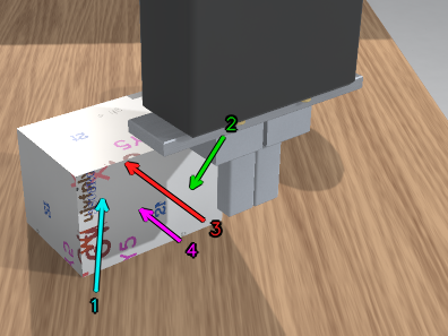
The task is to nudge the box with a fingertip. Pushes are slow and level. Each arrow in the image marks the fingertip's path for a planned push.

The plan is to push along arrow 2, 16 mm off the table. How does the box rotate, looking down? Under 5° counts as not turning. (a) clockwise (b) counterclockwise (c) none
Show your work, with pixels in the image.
The push goes from [223, 137] to [192, 187].
In the image, it goes mostly down.
The center of mass is at [122, 175]. Projected to the push's height, it's at [123, 193].
The push's line passes right of the center of mass.
Pushing down, right of the center of mass, turns it clockwise.
Answer: a
